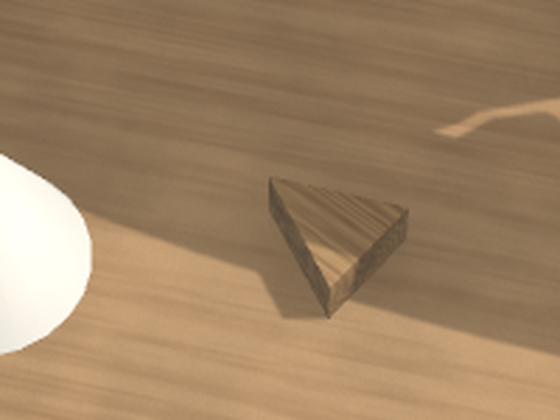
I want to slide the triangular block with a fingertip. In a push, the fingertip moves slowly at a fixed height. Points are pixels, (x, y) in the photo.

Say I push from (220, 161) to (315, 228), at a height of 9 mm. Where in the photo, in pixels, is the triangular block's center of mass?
(334, 239)

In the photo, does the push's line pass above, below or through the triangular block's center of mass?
Through it

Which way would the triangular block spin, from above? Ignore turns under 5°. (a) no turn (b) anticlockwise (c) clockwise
a
